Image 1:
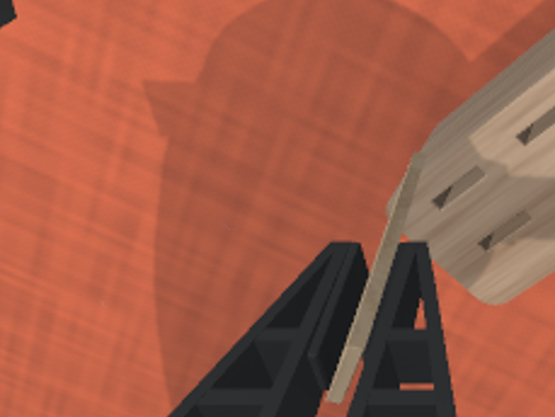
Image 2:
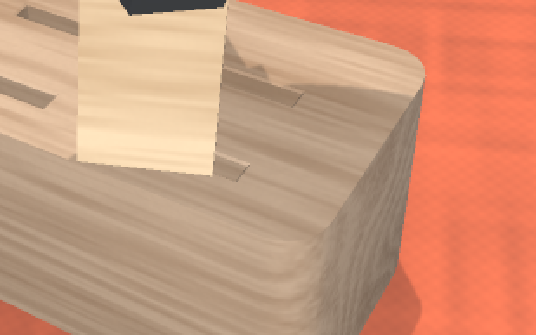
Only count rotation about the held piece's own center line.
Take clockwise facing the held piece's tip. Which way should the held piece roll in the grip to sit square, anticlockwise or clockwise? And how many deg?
24° clockwise
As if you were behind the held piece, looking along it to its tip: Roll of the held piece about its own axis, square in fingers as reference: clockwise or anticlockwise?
clockwise
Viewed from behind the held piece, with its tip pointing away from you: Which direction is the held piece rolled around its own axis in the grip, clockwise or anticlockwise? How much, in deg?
24° clockwise
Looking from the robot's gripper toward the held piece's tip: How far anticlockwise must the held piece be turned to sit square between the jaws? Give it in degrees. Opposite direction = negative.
24
